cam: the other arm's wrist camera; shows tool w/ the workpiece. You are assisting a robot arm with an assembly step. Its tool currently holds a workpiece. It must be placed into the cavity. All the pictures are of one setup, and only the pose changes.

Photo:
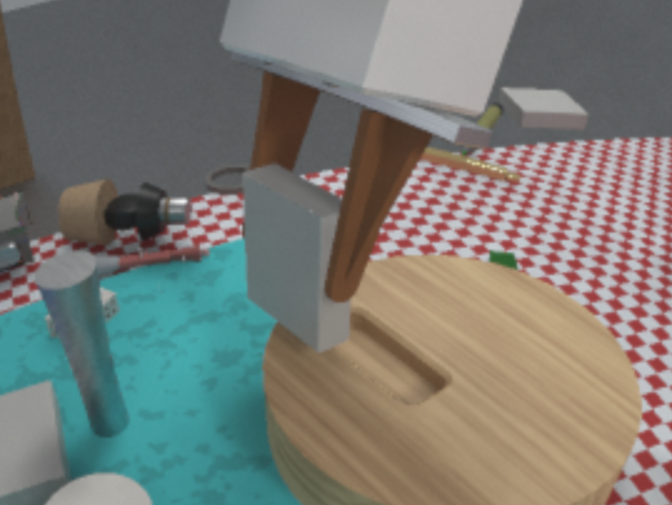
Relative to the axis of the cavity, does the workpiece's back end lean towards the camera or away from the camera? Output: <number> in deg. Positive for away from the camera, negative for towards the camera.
5
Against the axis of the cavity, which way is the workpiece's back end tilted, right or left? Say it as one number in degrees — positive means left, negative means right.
-1
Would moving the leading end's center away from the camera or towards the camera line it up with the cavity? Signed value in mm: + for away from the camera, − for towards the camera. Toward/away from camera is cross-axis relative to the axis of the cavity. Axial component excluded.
-11.5
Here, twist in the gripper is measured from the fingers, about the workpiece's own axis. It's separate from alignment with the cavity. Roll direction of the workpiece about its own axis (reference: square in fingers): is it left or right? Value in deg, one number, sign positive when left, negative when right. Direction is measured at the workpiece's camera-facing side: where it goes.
0
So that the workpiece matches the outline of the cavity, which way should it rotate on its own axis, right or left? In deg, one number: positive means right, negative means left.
1
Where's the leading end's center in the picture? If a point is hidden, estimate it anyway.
[296, 317]
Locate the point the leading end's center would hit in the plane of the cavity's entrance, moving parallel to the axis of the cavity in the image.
[296, 330]
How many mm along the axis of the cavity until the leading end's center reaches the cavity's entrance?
6.6 mm

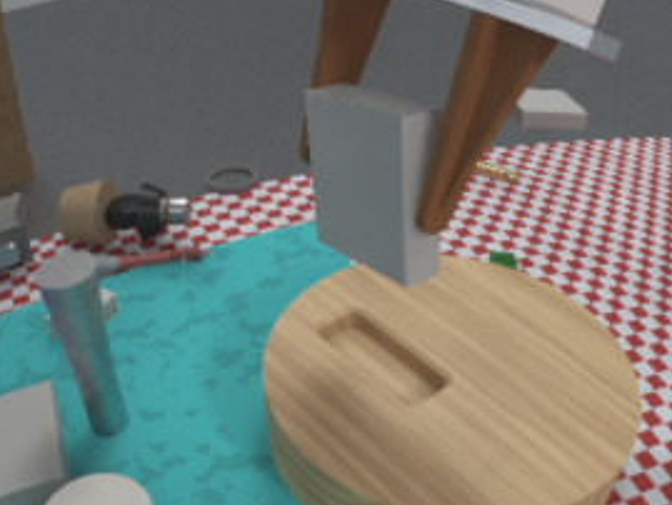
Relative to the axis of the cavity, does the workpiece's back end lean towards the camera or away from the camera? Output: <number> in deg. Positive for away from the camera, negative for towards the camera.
7
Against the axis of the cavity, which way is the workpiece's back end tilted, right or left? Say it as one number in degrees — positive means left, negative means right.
6
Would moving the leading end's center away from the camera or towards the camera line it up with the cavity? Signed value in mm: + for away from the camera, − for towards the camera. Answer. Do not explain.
4.5
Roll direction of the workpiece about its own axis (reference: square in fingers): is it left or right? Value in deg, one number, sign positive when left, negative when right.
3
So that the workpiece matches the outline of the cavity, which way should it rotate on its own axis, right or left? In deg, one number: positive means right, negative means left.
3
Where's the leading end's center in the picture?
[375, 255]
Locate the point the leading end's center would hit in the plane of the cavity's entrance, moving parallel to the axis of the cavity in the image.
[368, 359]
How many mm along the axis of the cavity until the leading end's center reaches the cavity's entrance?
46.0 mm

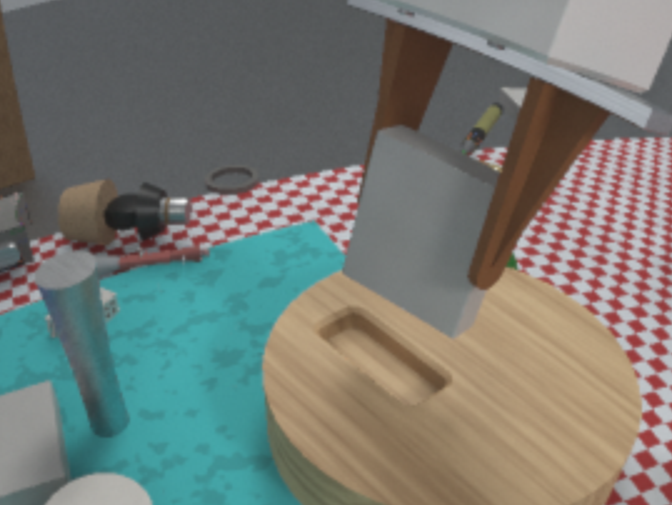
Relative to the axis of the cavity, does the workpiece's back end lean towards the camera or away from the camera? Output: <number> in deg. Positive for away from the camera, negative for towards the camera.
6
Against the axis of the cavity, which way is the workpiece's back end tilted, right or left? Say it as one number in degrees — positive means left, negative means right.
-10
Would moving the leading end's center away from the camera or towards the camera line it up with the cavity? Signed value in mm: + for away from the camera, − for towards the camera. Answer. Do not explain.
5.5
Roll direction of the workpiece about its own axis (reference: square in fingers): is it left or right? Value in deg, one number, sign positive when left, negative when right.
-14
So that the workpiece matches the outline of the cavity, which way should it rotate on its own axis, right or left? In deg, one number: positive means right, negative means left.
-12
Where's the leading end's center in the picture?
[406, 298]
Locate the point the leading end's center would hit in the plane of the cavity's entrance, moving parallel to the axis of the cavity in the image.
[399, 363]
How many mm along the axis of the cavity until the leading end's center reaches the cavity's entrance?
30.5 mm

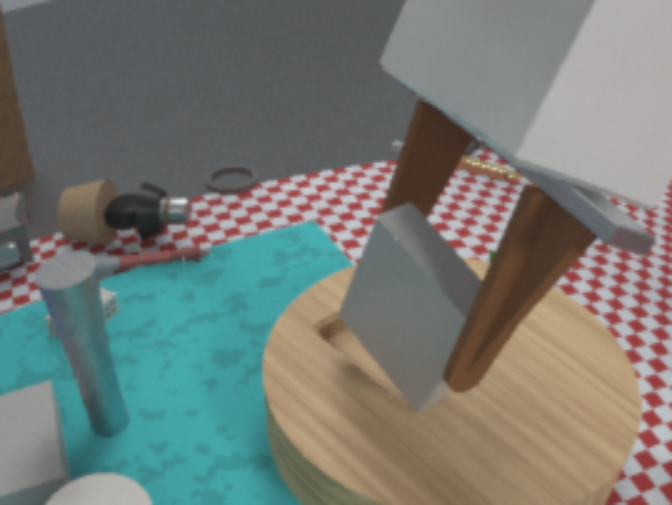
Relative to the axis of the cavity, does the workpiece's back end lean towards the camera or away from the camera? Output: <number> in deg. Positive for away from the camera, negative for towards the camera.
-15
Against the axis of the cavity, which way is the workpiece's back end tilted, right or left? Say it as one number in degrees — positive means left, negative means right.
-13
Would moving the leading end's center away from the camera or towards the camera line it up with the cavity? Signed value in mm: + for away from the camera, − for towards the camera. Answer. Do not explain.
11.0
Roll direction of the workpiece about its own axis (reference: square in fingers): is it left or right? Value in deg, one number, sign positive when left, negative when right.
-19
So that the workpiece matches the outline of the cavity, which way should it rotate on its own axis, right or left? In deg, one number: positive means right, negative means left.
0
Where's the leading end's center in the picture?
[391, 354]
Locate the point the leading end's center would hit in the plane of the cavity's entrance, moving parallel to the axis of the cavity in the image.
[389, 373]
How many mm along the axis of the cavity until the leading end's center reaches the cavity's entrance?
9.2 mm

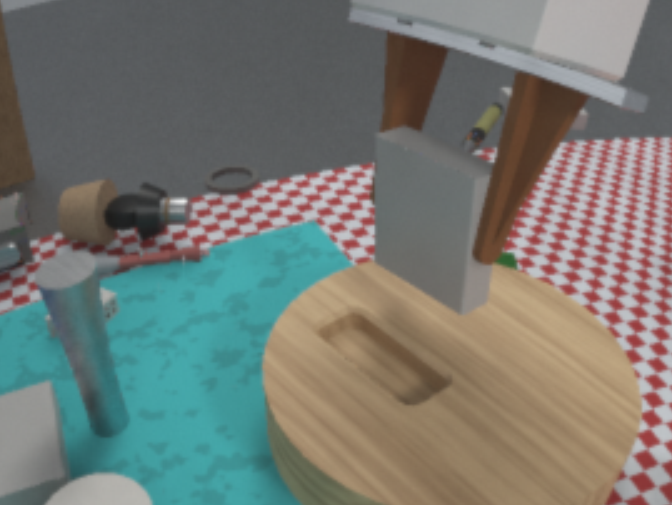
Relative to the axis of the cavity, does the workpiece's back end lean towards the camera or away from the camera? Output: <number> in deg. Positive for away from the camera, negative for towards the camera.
2
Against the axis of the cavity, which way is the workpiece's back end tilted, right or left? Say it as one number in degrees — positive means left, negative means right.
3
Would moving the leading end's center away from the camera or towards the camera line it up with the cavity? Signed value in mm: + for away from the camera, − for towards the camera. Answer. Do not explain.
-19.0
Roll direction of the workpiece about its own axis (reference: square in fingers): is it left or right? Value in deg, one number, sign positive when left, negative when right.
0
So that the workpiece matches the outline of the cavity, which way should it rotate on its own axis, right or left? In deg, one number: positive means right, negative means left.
0
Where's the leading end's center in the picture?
[429, 280]
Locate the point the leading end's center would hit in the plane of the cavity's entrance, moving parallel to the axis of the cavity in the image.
[423, 324]
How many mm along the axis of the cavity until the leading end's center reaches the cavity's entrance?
21.2 mm

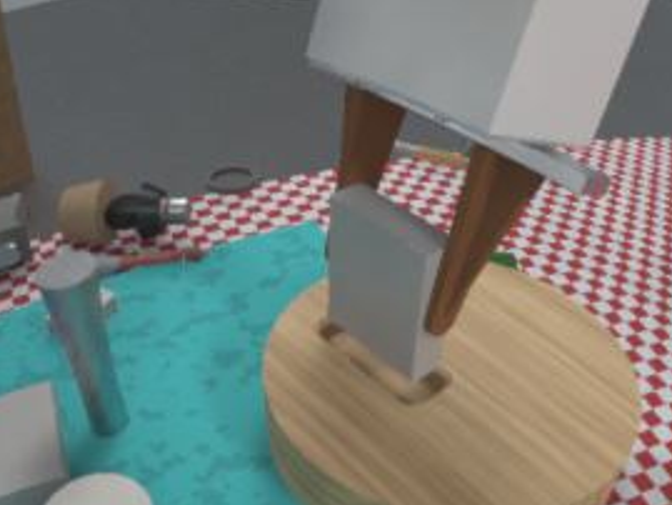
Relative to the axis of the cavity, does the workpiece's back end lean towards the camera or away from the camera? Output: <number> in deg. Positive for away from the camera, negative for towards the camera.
0
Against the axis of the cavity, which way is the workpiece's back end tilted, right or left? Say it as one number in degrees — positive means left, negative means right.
0
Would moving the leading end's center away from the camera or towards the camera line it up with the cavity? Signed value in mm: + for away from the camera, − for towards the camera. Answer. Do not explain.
0.0
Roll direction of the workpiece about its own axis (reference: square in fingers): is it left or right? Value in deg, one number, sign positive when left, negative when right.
0
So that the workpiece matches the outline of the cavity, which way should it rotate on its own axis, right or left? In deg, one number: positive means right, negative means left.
0
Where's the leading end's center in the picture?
[381, 340]
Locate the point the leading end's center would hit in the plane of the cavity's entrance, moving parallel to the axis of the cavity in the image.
[380, 352]
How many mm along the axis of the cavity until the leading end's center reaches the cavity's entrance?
5.7 mm

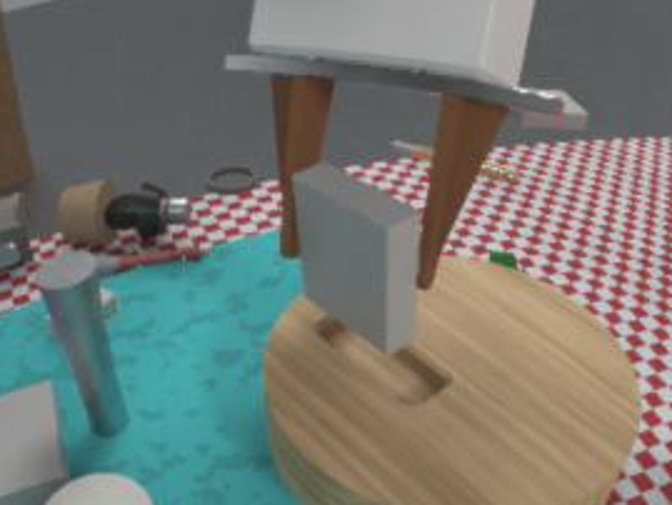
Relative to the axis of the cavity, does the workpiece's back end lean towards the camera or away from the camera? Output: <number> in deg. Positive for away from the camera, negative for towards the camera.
-2
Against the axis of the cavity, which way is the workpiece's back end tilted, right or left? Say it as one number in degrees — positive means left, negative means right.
4
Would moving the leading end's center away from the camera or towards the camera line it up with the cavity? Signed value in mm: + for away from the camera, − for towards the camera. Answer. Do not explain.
-6.9
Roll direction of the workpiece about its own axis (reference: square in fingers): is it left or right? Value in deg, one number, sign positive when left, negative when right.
24
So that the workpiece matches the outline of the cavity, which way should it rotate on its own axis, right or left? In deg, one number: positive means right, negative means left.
-1
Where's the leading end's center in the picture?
[357, 315]
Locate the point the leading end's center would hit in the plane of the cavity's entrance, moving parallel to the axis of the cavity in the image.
[356, 338]
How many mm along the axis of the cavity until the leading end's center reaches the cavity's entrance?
11.1 mm
